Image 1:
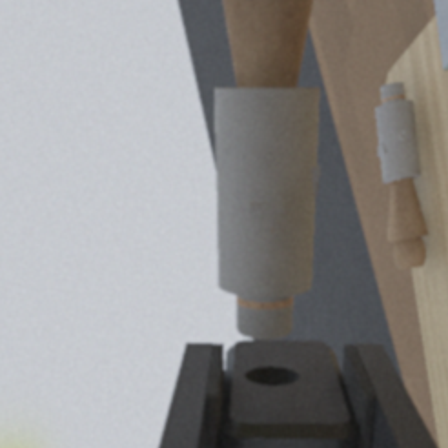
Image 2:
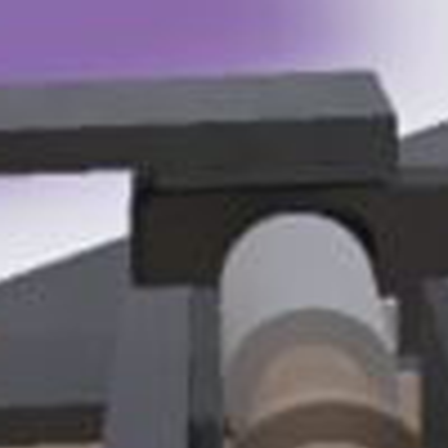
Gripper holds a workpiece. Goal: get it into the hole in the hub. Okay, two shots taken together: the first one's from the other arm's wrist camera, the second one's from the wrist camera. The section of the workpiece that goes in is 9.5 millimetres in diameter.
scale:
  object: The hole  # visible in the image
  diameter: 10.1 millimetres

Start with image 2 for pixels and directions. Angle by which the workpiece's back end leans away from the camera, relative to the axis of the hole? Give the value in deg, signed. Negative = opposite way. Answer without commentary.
-1
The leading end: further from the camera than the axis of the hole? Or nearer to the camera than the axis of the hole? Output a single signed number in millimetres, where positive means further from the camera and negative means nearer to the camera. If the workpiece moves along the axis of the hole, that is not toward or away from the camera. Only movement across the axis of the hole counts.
-3
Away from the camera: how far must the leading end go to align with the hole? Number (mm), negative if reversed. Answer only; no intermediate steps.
+3
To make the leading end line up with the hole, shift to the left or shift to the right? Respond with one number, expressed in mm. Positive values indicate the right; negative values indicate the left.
+4
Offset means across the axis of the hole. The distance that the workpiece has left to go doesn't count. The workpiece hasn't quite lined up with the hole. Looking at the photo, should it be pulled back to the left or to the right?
It should be pulled back to the right.
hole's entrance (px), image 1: (272, 375)
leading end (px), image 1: (264, 330)
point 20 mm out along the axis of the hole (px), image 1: (274, 265)
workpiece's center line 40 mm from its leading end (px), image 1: (267, 69)
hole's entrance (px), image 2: (331, 251)
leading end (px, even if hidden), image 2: (293, 264)
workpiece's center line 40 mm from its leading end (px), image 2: (312, 401)
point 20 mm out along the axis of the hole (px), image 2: (348, 308)
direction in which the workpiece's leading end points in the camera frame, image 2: [0.00, -0.41, 0.91]
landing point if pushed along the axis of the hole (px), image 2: (288, 237)
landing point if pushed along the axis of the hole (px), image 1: (263, 385)
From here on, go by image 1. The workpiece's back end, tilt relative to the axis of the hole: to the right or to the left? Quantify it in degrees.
0°
